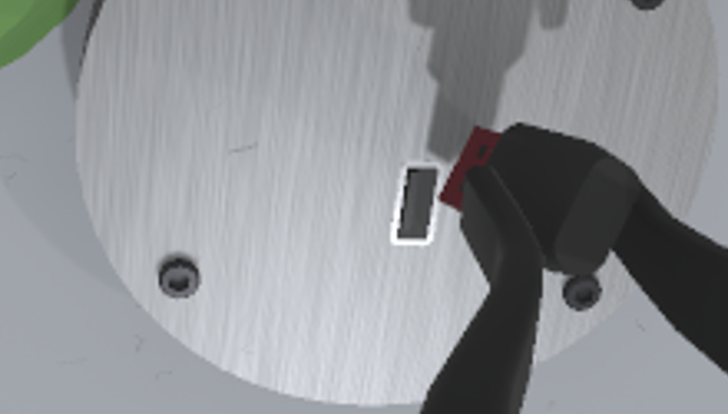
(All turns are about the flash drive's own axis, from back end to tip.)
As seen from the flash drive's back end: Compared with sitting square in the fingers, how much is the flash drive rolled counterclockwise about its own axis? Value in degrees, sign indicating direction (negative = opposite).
-29
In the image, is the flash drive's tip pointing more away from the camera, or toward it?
away
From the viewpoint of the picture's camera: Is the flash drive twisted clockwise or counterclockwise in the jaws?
clockwise
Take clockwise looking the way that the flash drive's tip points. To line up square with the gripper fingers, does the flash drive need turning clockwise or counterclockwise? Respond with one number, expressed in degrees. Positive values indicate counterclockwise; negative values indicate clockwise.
29
